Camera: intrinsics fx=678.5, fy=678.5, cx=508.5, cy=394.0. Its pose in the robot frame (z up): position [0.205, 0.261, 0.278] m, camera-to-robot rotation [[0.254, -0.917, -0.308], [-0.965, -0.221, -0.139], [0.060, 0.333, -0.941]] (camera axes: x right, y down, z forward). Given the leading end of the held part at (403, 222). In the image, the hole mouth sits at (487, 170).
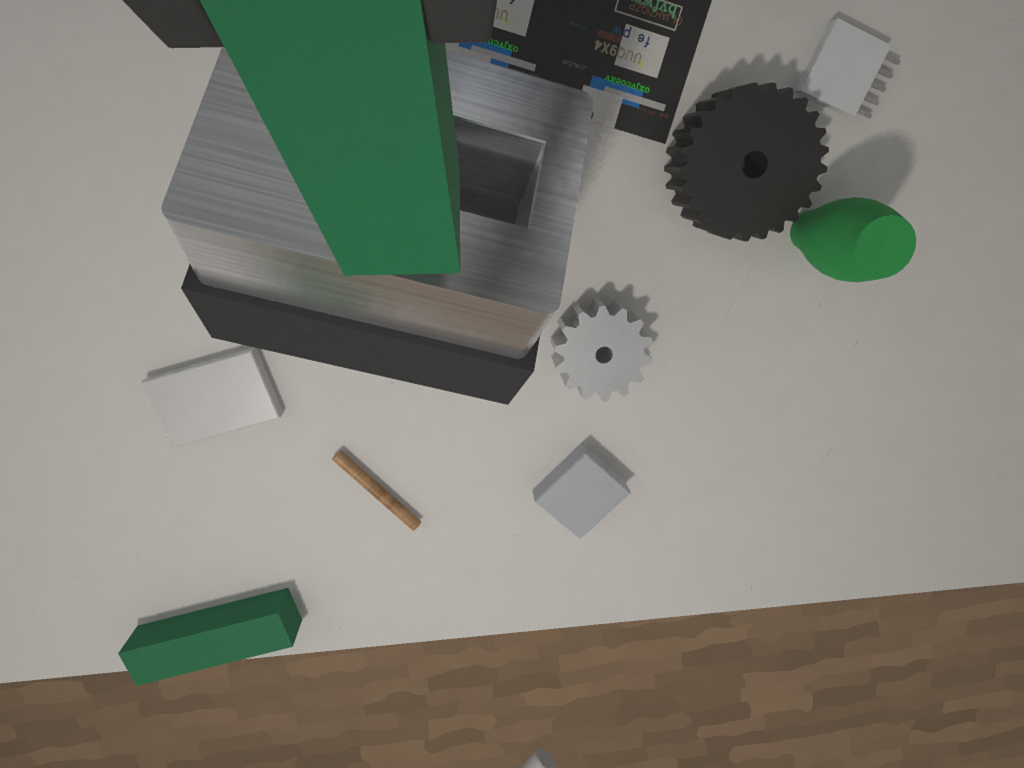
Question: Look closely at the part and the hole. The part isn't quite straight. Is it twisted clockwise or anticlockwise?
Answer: anticlockwise
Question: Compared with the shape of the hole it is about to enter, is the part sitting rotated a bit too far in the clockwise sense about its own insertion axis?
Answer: No
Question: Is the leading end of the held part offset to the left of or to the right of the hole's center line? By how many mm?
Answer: left, 13.0 mm
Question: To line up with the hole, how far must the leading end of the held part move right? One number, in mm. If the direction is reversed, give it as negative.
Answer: +13.0
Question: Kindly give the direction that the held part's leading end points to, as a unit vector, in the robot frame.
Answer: [-0.55, -0.19, -0.82]
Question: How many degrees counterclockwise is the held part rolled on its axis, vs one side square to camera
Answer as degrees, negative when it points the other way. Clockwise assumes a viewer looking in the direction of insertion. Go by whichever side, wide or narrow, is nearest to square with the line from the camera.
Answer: -15
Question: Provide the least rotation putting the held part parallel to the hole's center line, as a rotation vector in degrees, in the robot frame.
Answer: [9, 2, -6]
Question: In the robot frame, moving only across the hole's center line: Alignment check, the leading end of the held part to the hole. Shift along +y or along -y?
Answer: -y
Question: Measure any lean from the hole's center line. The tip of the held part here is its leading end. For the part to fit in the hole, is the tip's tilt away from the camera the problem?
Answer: Yes
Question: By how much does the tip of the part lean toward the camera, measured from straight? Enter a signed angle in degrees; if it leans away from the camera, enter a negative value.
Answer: -2°
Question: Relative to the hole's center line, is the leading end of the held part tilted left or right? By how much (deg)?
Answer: right, 11 degrees
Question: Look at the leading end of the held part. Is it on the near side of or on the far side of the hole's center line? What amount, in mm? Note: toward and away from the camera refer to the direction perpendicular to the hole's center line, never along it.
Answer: near side, 22.7 mm
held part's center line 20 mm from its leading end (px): (382, 149)
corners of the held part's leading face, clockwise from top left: (348, 174), (459, 171), (460, 273), (344, 275)
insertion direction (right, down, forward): [-0.20, 0.27, 0.94]
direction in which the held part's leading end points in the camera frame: [0.00, 0.27, 0.96]
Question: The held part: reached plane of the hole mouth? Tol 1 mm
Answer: no
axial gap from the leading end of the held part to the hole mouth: 12.0 mm
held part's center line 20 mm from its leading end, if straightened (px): (410, 151)
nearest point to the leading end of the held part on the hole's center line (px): (498, 131)
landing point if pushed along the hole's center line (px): (400, 255)
